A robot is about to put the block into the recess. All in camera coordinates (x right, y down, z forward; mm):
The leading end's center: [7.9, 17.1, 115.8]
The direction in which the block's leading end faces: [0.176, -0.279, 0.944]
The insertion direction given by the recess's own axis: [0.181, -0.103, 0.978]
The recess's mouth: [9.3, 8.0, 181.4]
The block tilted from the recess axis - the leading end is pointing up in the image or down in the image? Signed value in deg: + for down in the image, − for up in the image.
-10
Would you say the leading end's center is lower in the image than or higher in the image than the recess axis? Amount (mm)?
2.2 mm lower
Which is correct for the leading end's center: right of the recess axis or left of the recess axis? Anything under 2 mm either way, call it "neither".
right
